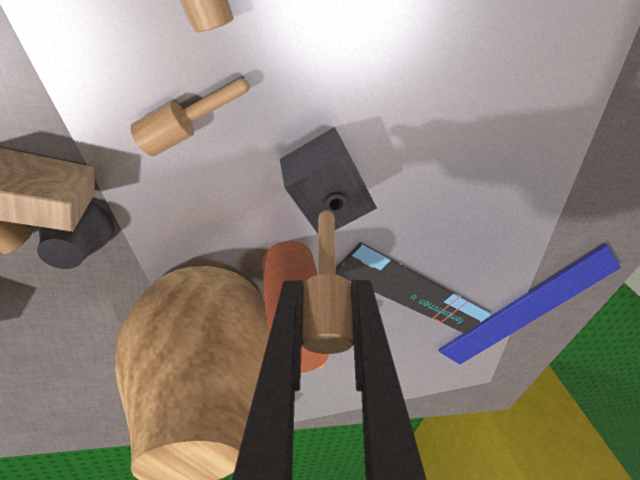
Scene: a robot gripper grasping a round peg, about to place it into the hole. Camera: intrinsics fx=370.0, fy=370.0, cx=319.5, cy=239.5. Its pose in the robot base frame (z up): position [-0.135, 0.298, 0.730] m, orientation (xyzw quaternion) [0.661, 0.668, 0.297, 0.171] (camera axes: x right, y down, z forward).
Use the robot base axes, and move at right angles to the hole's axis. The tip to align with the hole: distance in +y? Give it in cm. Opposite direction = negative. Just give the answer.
1.03
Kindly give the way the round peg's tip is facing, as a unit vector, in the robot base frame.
[-0.26, 0.14, -0.95]
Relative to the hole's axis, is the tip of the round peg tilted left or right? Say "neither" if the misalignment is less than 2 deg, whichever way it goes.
right
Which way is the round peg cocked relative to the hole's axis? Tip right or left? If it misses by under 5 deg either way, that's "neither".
right
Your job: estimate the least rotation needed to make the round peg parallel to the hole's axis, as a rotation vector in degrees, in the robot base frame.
[-8, -15, 0]
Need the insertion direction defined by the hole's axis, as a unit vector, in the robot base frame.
[0.00, 0.00, -1.00]
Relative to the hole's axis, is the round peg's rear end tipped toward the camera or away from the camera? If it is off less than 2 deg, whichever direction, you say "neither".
away
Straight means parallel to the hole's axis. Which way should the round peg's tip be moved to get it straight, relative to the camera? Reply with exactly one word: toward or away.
away
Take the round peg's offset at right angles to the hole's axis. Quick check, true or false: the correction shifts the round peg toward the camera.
False
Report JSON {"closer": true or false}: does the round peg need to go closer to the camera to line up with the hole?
{"closer": false}
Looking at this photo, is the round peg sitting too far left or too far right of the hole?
It's sitting too far left.
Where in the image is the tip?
x=326, y=212
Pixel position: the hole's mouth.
x=336, y=204
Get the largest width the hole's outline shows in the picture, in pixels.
15 px
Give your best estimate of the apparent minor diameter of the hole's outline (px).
12 px
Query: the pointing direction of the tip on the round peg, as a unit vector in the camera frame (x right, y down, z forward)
[0.00, -0.80, 0.59]
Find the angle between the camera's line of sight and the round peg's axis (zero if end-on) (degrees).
49.4 deg
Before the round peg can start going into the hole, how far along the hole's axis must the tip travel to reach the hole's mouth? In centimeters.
2.51 cm
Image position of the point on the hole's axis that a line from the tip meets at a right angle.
x=347, y=236
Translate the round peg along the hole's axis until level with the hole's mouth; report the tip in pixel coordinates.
x=316, y=180
